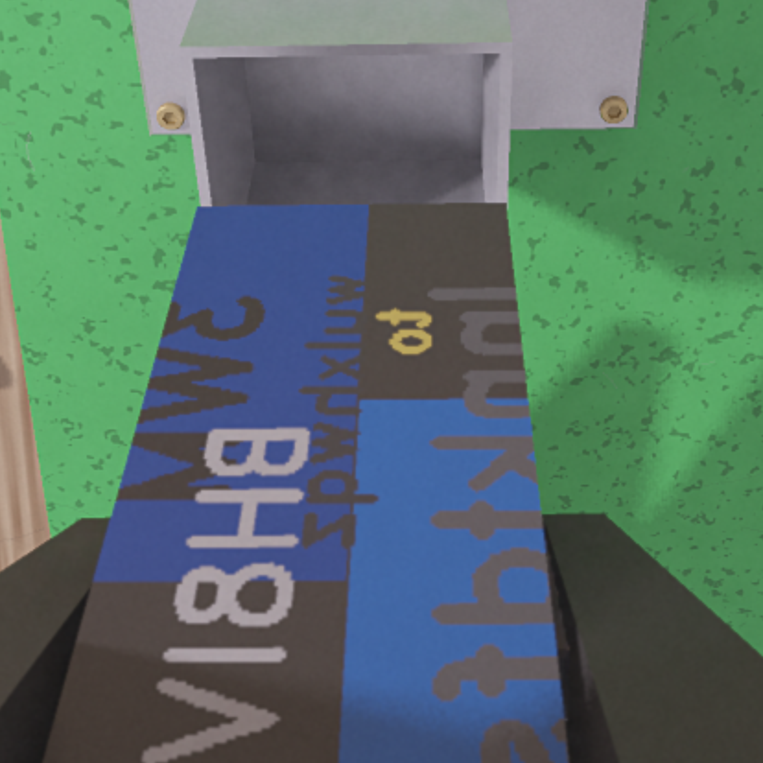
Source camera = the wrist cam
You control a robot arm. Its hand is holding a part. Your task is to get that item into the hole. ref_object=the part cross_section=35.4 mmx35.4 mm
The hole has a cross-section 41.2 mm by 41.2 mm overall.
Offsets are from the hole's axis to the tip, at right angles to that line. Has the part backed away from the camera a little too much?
Yes

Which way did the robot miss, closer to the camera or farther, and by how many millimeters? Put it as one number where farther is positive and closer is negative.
+1 mm

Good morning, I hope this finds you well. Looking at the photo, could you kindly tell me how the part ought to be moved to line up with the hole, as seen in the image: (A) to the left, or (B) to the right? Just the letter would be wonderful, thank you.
A

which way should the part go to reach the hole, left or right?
left
